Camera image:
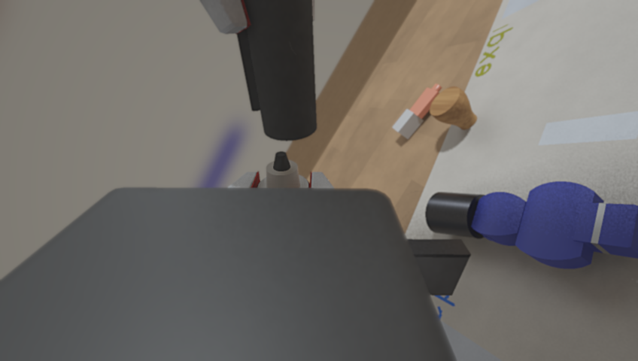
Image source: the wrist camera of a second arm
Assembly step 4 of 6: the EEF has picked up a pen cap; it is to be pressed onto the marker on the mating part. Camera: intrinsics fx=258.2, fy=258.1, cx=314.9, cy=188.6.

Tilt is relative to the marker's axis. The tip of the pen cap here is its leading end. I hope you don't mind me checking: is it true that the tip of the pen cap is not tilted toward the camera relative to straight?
Yes
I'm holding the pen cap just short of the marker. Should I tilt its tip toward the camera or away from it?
Toward the camera.
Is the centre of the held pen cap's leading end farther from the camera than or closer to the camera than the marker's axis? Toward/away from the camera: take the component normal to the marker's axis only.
Closer
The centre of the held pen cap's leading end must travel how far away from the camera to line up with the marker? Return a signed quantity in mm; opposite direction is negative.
2
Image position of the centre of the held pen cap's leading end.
(290, 129)
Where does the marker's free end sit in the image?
(280, 153)
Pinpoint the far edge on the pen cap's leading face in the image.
(289, 118)
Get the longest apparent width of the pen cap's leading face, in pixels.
53 px
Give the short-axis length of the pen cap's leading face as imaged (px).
23 px
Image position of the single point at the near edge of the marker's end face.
(280, 156)
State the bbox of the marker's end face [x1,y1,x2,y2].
[275, 151, 286, 156]
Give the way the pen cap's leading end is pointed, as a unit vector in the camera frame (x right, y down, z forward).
[0.04, 0.79, 0.62]
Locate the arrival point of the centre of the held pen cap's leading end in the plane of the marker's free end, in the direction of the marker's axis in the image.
(292, 156)
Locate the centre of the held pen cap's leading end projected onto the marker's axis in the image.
(278, 126)
